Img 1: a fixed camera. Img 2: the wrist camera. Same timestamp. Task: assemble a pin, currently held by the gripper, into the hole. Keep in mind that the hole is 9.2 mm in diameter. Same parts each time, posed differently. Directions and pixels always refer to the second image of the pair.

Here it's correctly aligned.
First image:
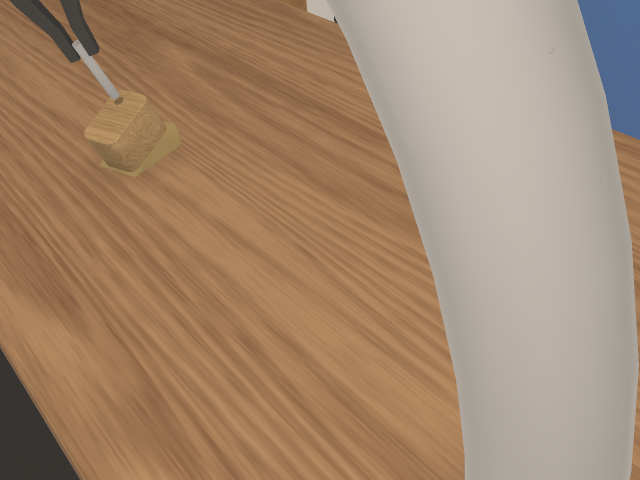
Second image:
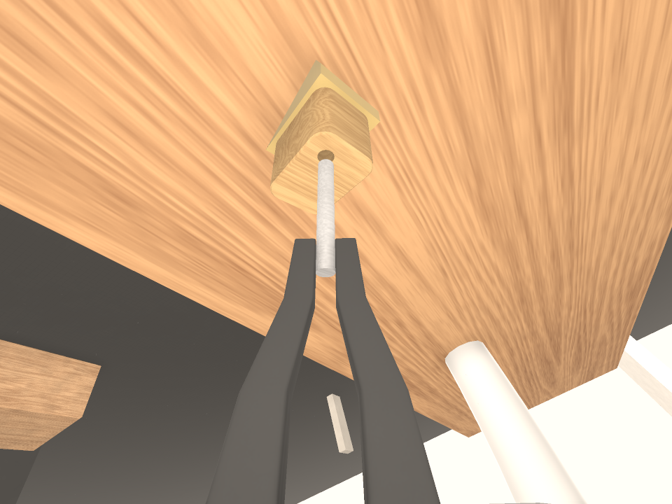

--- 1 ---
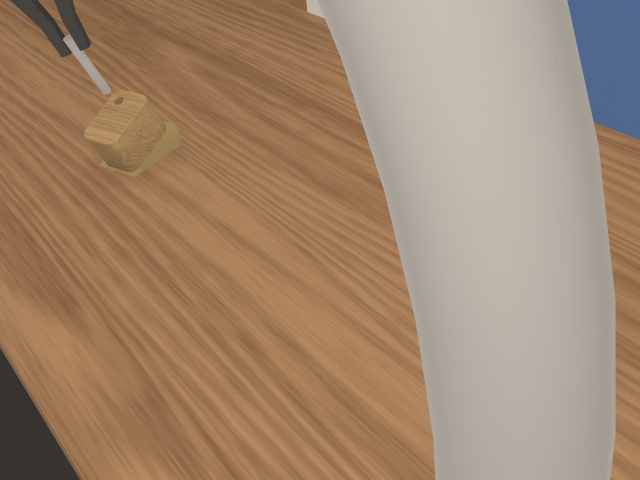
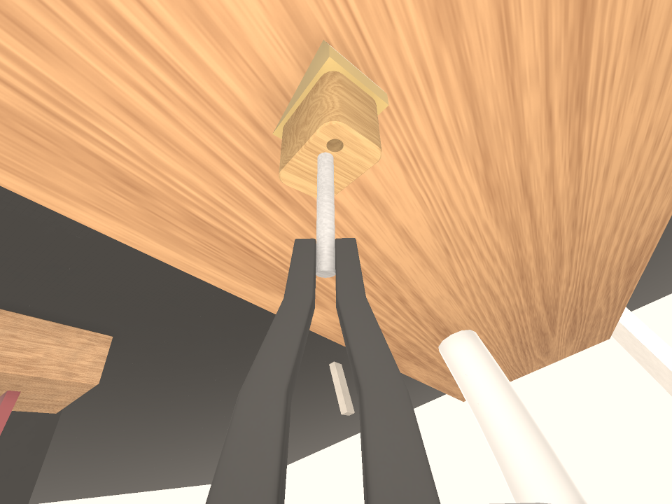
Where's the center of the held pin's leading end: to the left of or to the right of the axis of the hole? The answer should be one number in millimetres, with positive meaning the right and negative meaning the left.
-5.0
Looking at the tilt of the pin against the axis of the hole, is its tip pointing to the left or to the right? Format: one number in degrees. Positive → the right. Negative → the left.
0
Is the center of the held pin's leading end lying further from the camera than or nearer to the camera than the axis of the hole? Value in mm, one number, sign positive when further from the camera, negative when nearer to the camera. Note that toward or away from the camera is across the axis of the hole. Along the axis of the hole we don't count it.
-3.0
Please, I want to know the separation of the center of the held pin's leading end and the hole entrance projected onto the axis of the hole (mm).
11.9 mm

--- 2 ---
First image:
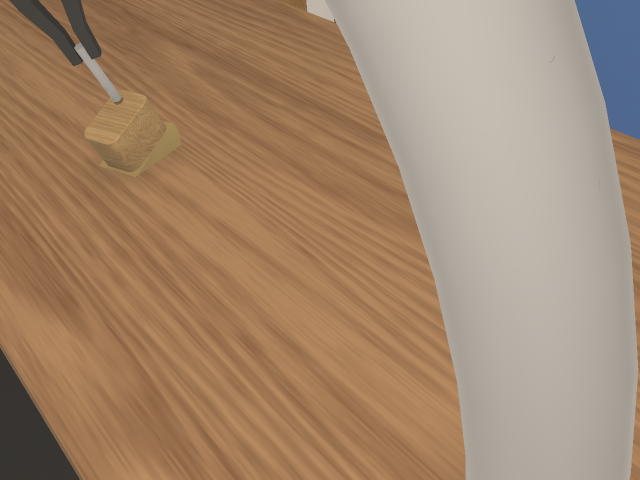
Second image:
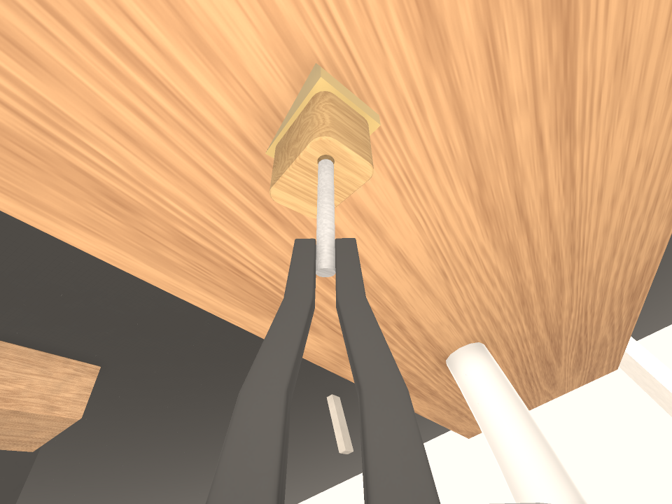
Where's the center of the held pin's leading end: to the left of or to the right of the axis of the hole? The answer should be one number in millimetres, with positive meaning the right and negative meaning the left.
0.0
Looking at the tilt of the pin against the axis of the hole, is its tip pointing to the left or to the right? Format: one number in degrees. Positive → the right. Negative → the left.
0
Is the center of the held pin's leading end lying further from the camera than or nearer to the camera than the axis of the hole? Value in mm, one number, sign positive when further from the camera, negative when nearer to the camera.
0.0
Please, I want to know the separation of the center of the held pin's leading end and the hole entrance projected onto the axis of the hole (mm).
2.9 mm
